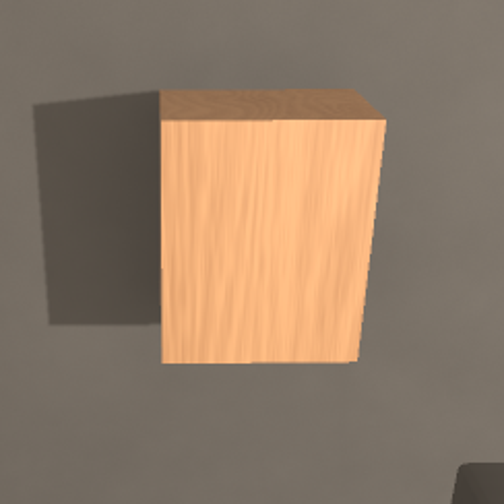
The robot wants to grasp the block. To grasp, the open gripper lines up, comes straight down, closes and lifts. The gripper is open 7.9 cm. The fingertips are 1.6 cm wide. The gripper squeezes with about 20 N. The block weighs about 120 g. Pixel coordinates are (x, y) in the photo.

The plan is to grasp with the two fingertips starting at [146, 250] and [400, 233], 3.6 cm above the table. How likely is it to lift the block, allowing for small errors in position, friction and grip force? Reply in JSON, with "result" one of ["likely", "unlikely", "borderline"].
{"result": "borderline"}
